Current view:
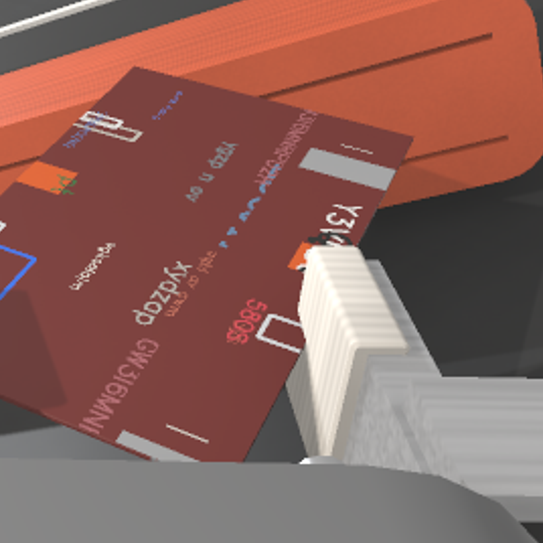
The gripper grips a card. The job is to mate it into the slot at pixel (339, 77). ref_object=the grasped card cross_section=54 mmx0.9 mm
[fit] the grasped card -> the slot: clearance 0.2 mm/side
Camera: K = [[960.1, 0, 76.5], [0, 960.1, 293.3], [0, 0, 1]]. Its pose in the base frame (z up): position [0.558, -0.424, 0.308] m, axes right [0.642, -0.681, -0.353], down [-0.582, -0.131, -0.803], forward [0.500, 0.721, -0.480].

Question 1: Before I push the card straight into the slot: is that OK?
Not yet. Tilt the card's tail end 19° right and 3° to the near side, pivoting on its tip. Roll it 23° counterclockwise, as seen from its tail end. Move the card 13 mm right. Then slide it straight in.
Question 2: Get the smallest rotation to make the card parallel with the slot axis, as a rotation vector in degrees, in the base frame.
[1, -1, 19]
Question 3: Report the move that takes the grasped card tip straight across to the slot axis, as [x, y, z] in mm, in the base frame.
[6.8, -10.9, -3.2]
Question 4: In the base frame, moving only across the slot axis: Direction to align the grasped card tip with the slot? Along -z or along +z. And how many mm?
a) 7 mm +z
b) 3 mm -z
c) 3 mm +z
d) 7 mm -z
b
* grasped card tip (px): (266, 101)
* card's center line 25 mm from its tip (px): (214, 168)
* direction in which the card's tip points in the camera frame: [0.48, -0.58, 0.66]
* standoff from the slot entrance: 10 mm
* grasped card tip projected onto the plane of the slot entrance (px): (267, 80)
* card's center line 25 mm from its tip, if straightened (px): (262, 162)
